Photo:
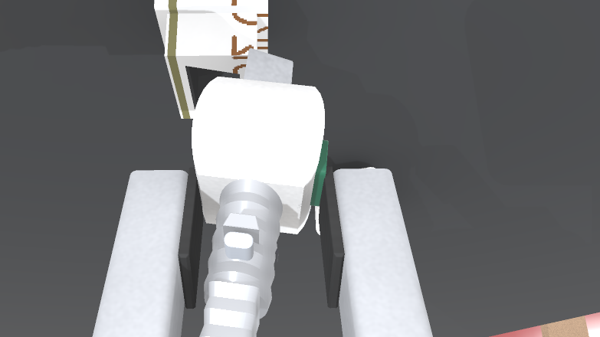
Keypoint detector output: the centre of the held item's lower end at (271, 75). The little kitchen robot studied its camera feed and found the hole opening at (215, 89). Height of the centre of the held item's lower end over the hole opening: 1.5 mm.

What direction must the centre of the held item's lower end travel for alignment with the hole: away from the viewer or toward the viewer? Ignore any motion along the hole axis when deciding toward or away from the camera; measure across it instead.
Away
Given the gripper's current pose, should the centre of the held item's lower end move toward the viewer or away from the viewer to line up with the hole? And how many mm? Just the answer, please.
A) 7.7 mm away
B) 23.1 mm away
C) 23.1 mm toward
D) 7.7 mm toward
A
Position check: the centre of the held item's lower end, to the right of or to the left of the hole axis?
Right
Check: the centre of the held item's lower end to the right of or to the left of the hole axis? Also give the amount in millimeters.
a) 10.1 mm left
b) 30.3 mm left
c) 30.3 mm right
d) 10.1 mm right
d
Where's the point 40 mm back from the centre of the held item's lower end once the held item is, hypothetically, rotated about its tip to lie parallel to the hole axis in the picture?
(274, 306)
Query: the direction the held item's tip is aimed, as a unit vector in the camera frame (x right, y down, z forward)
[0.14, -0.86, 0.50]
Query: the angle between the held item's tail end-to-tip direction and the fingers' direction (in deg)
21°
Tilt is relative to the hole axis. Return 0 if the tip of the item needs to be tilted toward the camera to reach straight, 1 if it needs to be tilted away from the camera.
0
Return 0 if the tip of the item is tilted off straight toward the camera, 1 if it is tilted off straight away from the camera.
1
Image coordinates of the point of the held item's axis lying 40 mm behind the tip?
(237, 296)
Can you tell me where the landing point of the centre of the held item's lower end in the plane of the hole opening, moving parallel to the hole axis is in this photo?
(270, 68)
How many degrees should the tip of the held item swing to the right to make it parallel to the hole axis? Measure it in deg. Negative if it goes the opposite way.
-8
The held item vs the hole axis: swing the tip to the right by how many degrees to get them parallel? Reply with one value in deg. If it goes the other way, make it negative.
-8
